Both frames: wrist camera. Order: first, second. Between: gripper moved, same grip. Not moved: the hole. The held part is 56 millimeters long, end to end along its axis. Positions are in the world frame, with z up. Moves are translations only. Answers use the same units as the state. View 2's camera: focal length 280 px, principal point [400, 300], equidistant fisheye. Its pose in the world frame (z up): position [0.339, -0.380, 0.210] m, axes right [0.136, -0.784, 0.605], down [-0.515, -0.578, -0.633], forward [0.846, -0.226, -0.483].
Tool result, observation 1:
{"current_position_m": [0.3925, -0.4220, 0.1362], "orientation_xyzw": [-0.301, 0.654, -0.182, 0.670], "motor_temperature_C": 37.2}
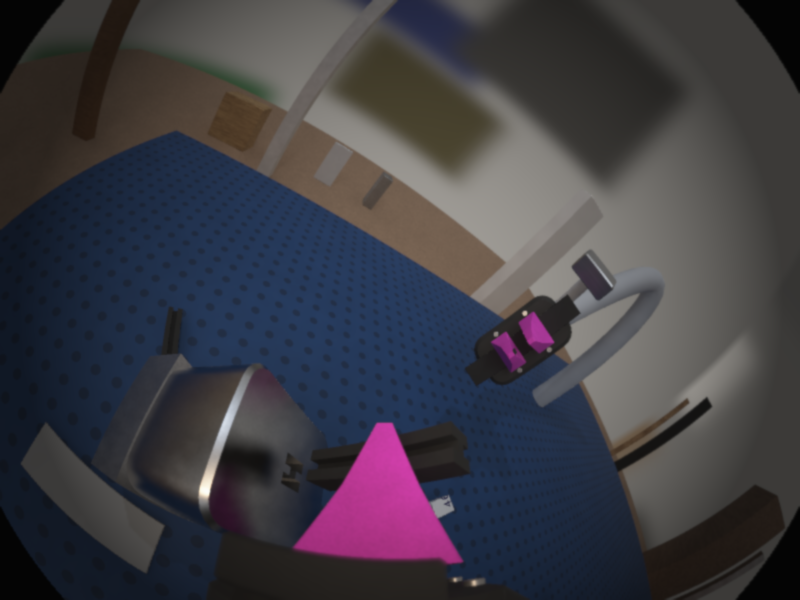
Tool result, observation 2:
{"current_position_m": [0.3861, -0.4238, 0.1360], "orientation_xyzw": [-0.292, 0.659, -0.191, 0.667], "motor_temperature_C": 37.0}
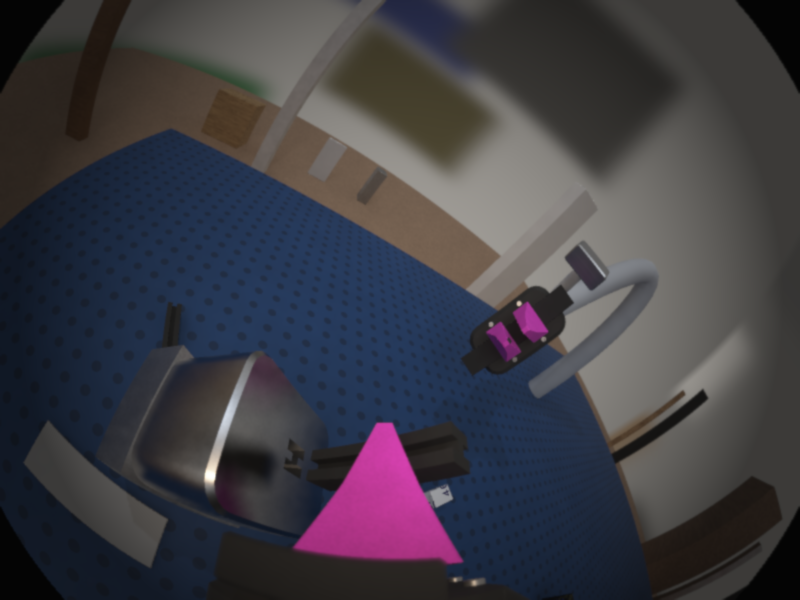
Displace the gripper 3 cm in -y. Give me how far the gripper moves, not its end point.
[0.0000, -0.0300, 0.0000]

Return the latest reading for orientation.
[-0.292, 0.659, -0.191, 0.667]
